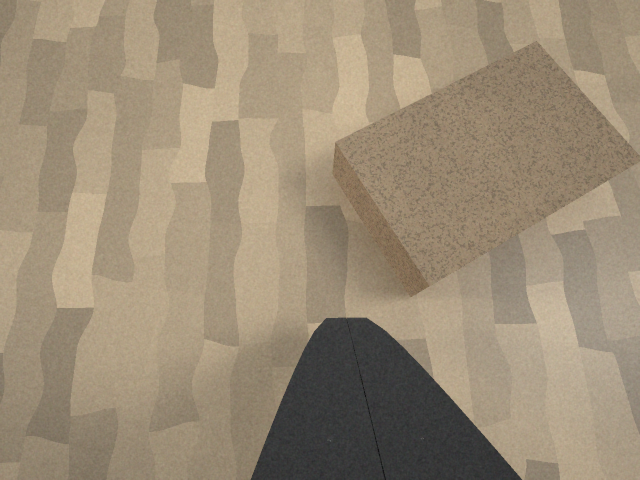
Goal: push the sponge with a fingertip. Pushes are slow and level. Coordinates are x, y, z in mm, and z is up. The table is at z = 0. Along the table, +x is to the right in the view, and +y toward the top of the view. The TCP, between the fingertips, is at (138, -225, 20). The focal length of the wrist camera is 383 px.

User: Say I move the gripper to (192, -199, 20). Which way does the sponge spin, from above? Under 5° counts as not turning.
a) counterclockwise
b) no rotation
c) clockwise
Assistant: a

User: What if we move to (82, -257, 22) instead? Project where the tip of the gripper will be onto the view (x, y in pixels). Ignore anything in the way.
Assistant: (163, 433)

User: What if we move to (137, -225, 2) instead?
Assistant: (337, 329)
